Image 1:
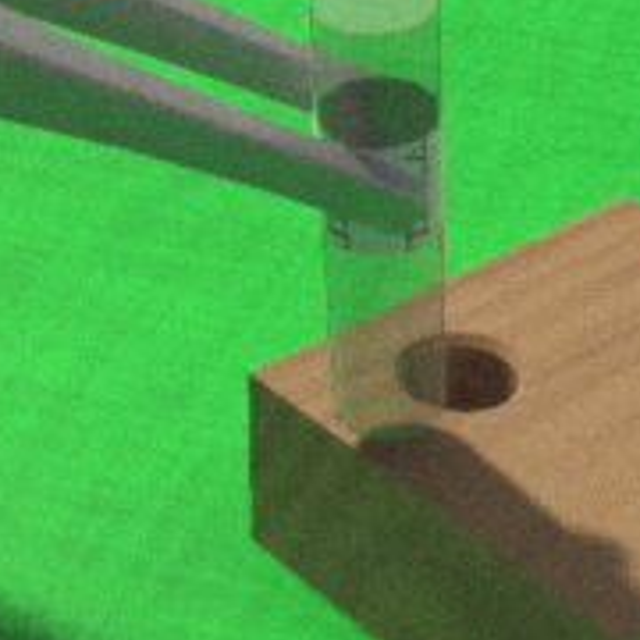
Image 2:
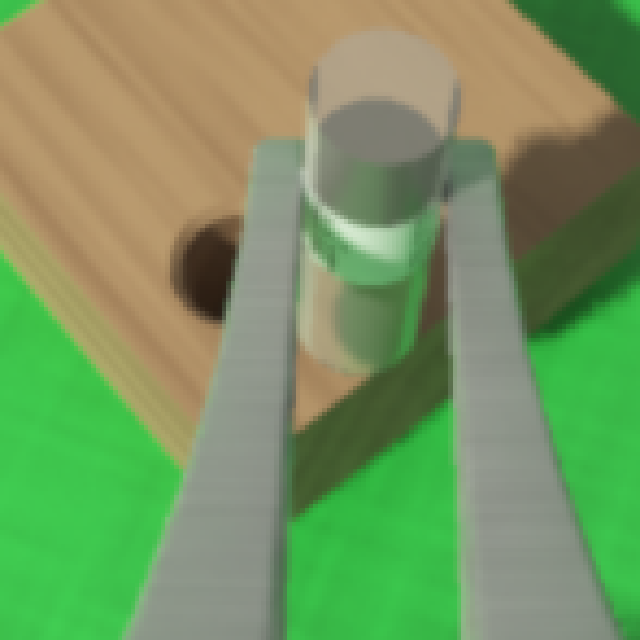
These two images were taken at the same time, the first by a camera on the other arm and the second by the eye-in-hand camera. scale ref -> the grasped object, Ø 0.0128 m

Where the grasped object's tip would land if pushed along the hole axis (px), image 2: (357, 337)
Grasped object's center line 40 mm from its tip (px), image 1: (377, 86)
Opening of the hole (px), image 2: (241, 263)
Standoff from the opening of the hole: 4 mm
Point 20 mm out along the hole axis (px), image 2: (229, 173)
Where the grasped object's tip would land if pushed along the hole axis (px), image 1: (387, 436)
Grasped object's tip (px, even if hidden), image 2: (357, 321)
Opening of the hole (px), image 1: (460, 371)
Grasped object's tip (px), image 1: (388, 407)
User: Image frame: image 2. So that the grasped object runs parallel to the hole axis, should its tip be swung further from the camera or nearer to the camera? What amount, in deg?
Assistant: Nearer, 3 degrees
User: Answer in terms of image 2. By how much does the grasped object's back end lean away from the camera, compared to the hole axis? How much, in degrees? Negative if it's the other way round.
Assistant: -3
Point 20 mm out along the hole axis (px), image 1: (469, 219)
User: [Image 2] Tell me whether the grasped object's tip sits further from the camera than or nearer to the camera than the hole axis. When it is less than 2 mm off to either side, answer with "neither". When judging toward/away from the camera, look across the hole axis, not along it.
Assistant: Nearer
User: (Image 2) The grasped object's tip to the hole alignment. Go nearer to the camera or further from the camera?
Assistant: Further
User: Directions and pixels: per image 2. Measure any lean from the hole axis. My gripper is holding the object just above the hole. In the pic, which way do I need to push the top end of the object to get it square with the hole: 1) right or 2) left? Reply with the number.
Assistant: 2
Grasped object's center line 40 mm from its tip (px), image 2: (378, 147)
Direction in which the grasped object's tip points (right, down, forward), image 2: [-0.06, 0.54, 0.84]
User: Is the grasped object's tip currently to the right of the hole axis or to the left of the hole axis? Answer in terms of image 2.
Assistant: Right
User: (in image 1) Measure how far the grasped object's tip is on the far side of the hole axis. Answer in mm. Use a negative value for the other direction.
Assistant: -13
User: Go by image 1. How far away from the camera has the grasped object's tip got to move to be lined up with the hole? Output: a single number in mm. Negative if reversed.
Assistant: 13
